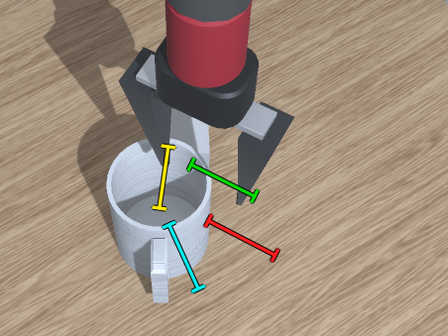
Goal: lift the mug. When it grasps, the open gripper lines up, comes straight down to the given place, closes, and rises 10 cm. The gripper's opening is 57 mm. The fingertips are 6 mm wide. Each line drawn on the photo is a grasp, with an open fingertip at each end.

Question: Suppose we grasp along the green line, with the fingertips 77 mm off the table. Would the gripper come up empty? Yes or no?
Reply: Yes
